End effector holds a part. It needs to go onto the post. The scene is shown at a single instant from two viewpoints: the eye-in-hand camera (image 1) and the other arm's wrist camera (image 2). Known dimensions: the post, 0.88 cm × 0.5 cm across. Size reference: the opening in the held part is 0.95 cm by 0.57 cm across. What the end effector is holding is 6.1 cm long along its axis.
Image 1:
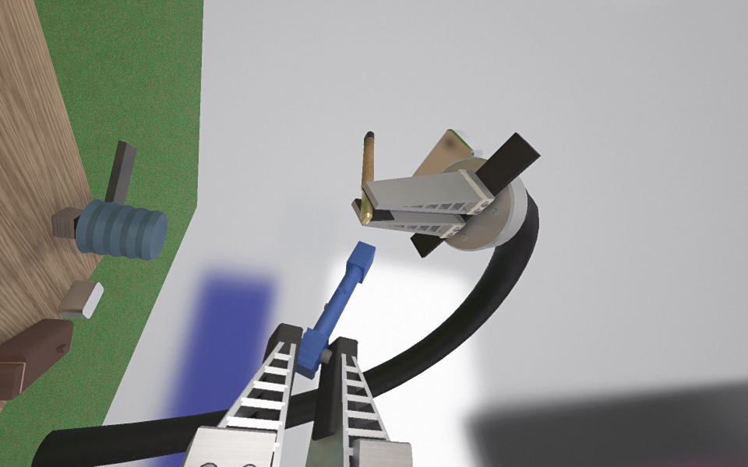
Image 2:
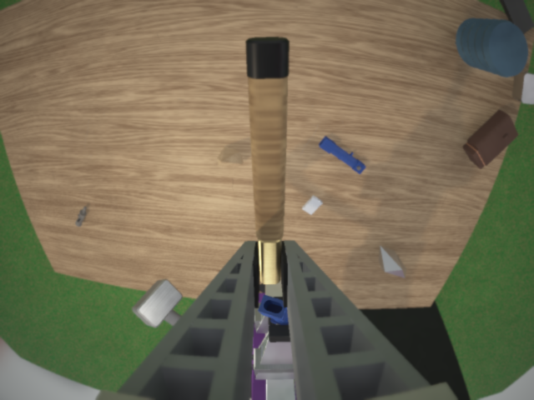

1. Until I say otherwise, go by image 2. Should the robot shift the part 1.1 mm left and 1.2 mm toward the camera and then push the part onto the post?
Not yet. That move goes the wrong way. Tilt the part's rear end 6° left and 20° toward the camera, pivoting on its leading end. Twist it 22° clockwise, as seen from its rear end. Shift the part 1.1 mm left and 1.2 mm away from the camera. Then slide it straight on.
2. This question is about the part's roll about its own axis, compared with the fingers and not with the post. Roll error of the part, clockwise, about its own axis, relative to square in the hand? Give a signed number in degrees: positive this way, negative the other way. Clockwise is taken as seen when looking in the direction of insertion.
-23
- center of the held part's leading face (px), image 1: (366, 252)
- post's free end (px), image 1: (366, 220)
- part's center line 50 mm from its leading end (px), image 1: (317, 341)
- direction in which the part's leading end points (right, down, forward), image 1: [0.35, -0.63, 0.69]
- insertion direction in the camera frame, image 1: [0.01, -0.73, 0.69]
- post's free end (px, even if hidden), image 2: (270, 281)
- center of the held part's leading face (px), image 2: (272, 306)
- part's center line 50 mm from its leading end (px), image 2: (281, 317)
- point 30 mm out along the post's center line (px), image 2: (270, 312)
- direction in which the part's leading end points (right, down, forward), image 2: [-0.12, -0.49, -0.87]
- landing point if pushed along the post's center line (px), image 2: (272, 283)
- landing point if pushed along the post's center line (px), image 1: (367, 222)
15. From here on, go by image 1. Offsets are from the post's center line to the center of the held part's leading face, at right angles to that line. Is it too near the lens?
No
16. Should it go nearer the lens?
Yes
